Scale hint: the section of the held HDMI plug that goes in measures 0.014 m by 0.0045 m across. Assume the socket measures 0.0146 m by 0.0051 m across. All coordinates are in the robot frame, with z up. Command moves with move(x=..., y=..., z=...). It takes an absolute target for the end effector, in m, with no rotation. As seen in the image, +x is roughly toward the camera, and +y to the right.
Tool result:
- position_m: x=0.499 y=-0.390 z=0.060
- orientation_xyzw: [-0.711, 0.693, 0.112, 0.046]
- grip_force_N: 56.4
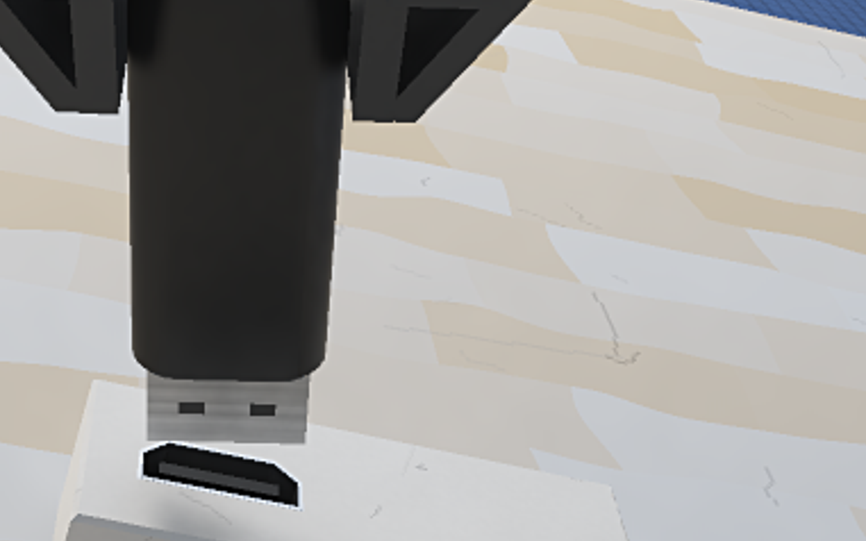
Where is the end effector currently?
x=0.499 y=-0.390 z=0.060
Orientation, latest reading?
[-0.711, 0.693, 0.112, 0.046]
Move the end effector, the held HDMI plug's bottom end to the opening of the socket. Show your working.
Now at x=0.499 y=-0.390 z=0.060
Move by x=0.000 y=0.001 z=-0.005
x: 0.499 + 0.000 = 0.499
y: -0.390 + 0.001 = -0.389
z: 0.060 - 0.005 = 0.055
So: move(x=0.499, y=-0.389, z=0.055)
